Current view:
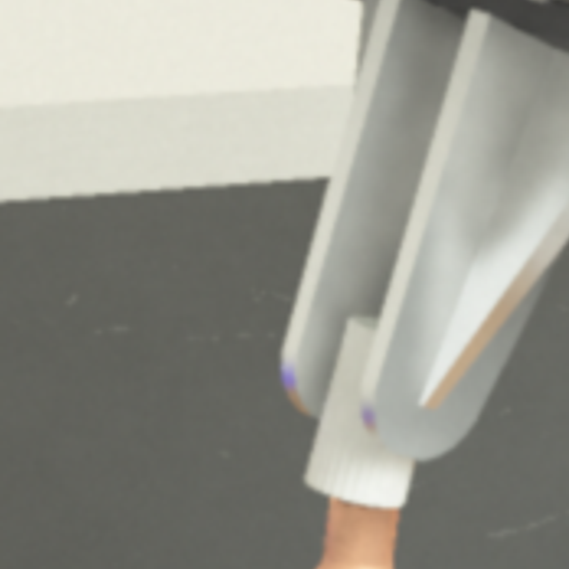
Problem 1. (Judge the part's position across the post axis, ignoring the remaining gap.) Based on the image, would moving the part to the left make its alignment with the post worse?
Yes
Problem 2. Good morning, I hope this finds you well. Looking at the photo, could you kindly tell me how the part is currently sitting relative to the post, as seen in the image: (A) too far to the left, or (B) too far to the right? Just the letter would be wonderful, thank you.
A
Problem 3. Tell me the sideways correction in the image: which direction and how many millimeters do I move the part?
Right, 1.7 mm
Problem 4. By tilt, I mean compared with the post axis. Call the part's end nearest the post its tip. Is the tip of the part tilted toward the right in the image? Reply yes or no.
no
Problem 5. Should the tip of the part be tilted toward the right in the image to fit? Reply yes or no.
yes
